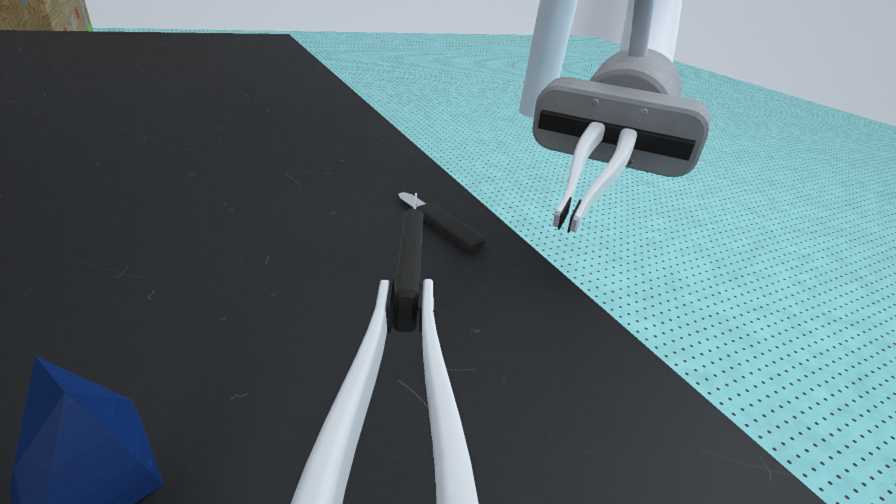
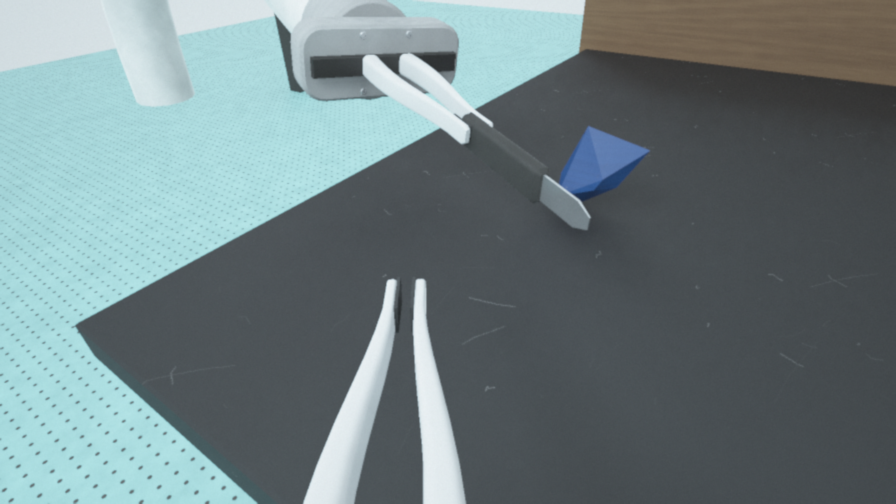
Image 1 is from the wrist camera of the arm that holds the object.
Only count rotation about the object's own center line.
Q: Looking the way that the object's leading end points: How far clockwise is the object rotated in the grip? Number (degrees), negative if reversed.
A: +6
